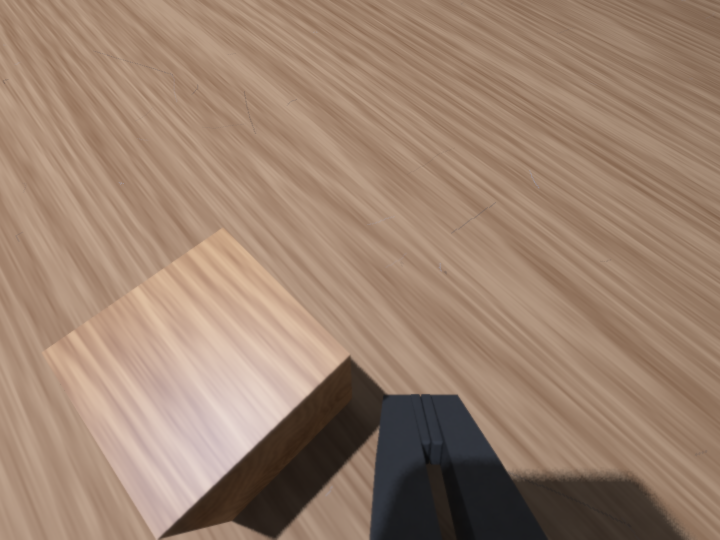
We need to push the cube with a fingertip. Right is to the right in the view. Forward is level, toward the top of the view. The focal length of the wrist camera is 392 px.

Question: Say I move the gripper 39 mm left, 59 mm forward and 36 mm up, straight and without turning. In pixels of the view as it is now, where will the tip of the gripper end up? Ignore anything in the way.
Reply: [258, 117]

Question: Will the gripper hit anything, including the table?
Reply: Yes
